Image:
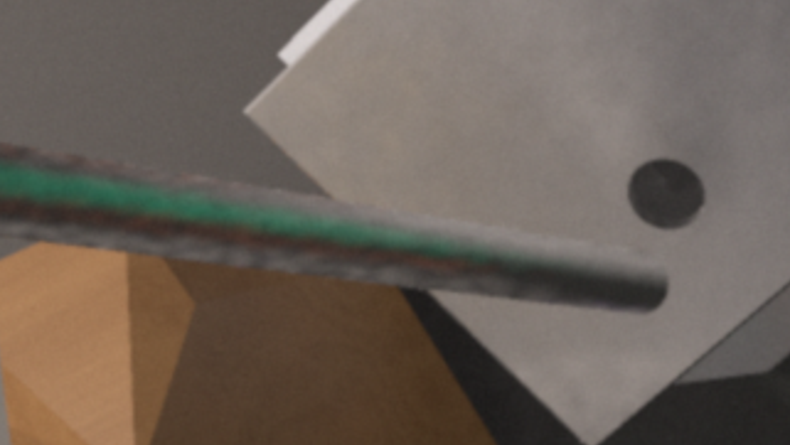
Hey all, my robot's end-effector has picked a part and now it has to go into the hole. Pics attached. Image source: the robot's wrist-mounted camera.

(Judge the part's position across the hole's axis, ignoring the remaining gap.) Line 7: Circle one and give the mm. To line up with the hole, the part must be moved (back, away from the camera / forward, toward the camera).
Forward, toward the camera, 3.5 mm
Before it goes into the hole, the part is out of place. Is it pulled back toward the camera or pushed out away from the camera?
Pushed out
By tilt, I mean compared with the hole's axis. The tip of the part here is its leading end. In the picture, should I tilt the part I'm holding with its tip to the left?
Yes
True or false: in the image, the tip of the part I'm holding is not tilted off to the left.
True
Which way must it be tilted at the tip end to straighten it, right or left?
left
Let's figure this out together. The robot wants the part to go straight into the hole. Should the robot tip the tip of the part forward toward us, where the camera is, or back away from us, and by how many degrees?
Forward toward us, 12.0 degrees.
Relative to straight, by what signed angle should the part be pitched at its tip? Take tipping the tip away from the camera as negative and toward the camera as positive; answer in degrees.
+12.0°
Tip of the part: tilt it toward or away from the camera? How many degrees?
Toward, 12.0°
